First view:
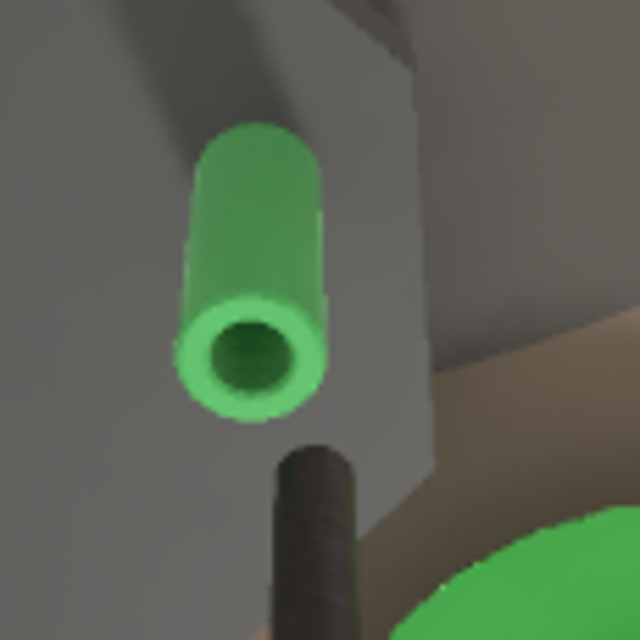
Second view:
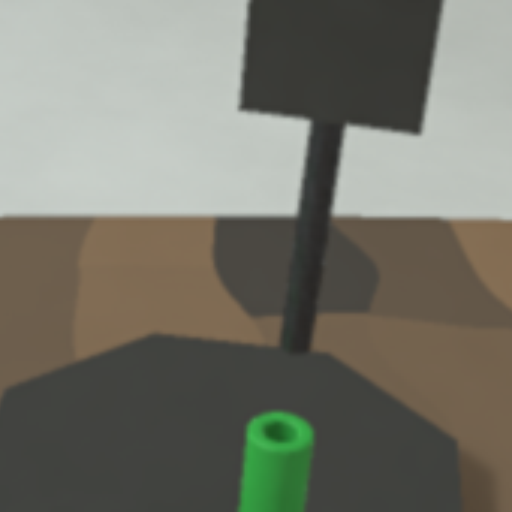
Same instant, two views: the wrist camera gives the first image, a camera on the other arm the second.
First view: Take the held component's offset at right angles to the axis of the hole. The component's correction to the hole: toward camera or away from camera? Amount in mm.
Away from camera, 0.8 mm.
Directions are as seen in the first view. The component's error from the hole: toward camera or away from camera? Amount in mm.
Toward camera, 0.8 mm.
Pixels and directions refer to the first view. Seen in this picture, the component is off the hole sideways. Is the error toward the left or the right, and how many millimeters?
Toward the right, 3.9 mm
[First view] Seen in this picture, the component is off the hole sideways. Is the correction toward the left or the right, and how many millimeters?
Toward the left, 3.9 mm
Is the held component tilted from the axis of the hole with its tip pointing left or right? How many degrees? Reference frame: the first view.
0°
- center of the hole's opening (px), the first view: (250, 358)
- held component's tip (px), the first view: (314, 476)
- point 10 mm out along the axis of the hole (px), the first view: (247, 430)
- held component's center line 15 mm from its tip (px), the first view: (315, 610)
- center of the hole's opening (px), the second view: (281, 430)
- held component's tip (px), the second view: (295, 346)
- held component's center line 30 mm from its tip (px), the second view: (324, 145)
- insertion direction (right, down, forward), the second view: [-0.11, 0.79, 0.61]
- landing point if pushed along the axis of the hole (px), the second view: (282, 446)
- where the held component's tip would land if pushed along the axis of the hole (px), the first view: (312, 349)
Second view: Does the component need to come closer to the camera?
No.
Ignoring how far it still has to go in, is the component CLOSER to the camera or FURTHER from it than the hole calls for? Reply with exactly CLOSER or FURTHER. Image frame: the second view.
CLOSER
